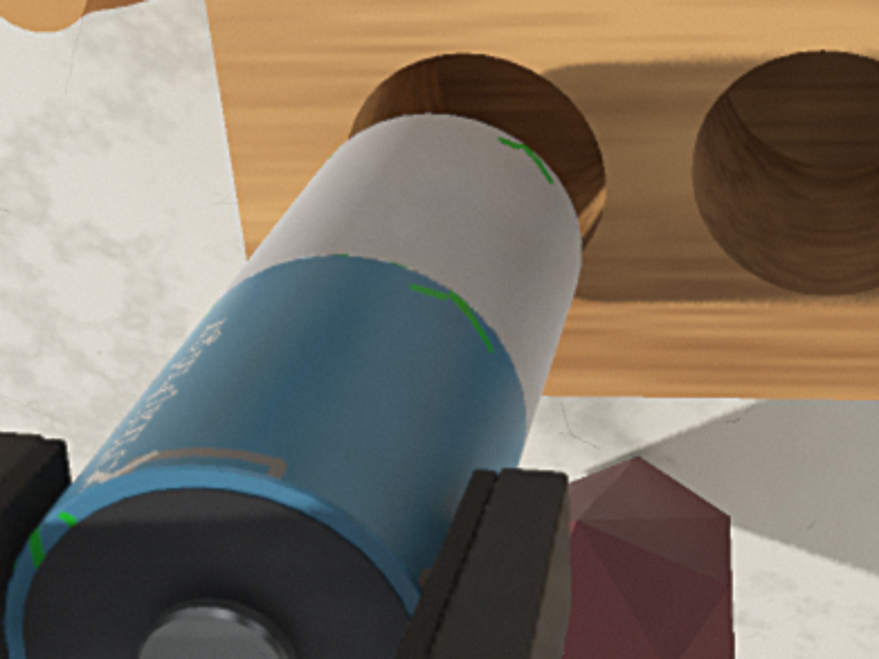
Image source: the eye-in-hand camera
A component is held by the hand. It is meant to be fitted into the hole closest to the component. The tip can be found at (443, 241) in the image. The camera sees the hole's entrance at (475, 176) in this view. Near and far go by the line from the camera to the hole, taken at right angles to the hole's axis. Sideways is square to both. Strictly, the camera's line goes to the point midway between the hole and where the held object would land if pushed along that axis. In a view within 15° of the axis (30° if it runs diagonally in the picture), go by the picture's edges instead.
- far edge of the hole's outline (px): (415, 274)
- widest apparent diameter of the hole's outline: 265 px
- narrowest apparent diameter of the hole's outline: 233 px
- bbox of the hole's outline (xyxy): [346, 54, 605, 292]
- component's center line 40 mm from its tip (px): (285, 539)
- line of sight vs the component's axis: 32°
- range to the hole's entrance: 14.3 cm
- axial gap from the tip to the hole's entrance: 1.09 cm
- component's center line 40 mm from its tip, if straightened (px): (262, 538)
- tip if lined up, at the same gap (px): (443, 228)
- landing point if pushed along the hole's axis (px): (475, 188)

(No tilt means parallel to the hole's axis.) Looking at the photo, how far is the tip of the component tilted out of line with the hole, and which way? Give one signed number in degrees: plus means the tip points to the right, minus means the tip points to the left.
-2°

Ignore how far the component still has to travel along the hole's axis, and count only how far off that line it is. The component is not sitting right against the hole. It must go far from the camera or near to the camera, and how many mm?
Near to the camera, by 1.2 mm.
